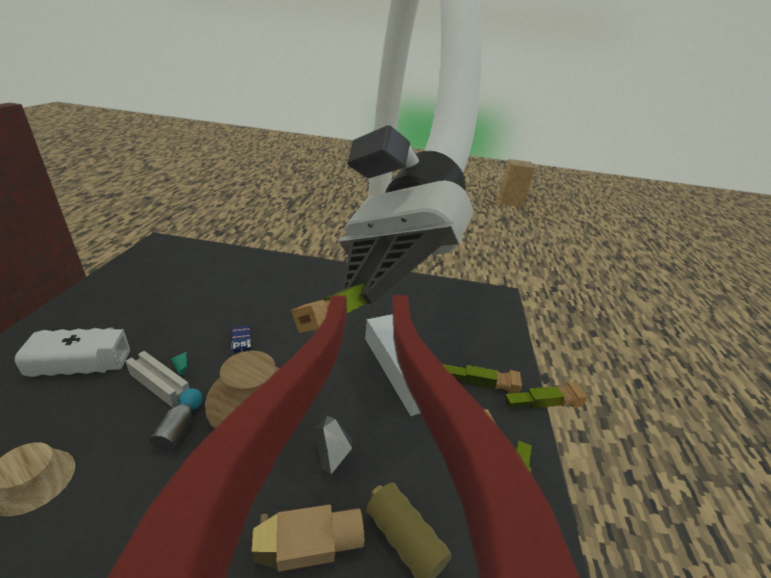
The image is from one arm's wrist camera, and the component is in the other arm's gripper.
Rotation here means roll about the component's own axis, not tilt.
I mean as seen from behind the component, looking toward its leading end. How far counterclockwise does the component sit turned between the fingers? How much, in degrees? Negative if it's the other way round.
-10
